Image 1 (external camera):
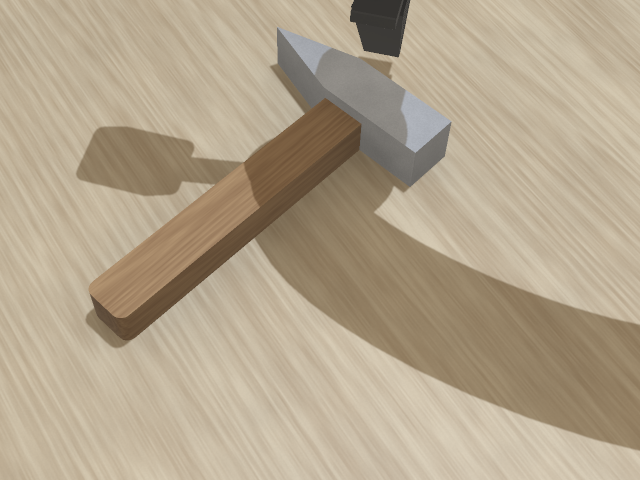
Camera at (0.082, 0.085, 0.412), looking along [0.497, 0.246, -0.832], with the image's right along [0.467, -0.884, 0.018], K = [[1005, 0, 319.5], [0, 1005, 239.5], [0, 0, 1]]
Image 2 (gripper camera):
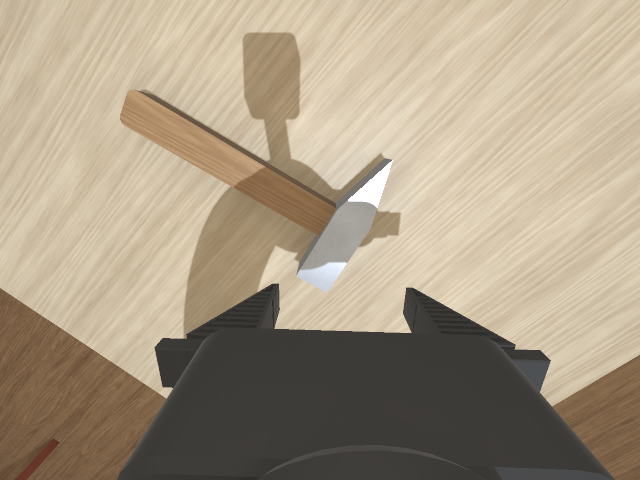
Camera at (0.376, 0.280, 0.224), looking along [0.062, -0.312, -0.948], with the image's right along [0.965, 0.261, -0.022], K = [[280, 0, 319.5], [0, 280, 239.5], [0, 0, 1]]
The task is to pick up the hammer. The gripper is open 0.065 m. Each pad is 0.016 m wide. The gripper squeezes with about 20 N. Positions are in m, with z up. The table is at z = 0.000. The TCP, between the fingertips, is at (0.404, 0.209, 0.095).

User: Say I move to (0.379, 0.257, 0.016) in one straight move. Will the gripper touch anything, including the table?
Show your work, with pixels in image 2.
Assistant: Path of the gripper's tip: (341, 298) to (322, 179)
Height above the table: 0.095 m to 0.016 m
After 0.082 m, a finger hits the hammer at (372, 181).
Answer: Yes

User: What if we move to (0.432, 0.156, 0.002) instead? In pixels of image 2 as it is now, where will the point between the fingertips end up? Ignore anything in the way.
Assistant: (349, 303)

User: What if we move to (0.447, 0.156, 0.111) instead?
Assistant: (391, 417)
